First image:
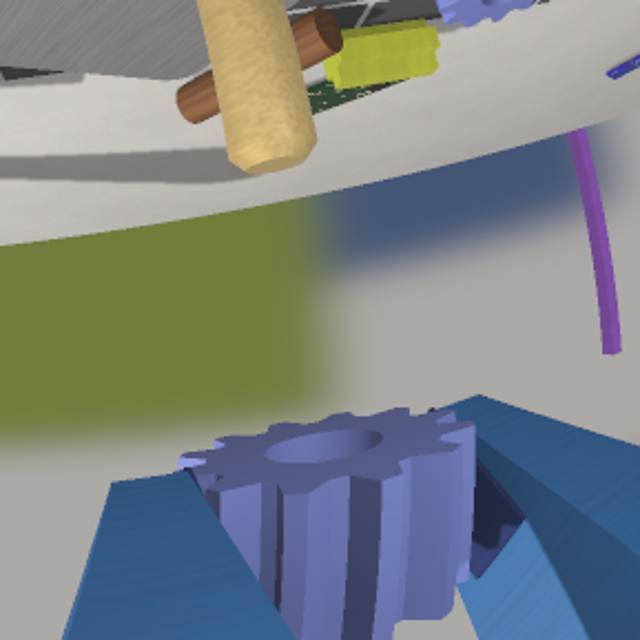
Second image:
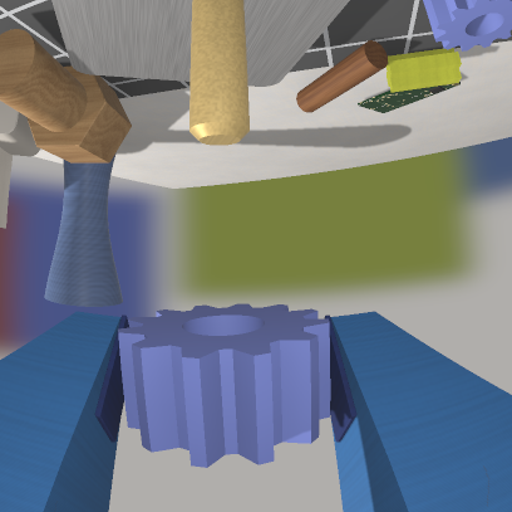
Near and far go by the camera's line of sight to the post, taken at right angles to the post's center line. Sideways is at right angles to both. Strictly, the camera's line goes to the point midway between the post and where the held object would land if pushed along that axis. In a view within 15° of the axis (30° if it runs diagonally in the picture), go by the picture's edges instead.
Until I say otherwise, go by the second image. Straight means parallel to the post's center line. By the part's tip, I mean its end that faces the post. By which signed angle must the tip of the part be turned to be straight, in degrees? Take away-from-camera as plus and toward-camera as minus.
+2.2°

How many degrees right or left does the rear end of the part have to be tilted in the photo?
1.6° left.

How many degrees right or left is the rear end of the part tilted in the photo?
1.6° right.

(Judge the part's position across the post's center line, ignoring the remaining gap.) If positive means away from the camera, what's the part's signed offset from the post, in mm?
-4 mm

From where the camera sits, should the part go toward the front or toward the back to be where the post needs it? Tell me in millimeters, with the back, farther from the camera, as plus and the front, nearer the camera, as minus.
+4 mm

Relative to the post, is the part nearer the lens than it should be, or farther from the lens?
Nearer
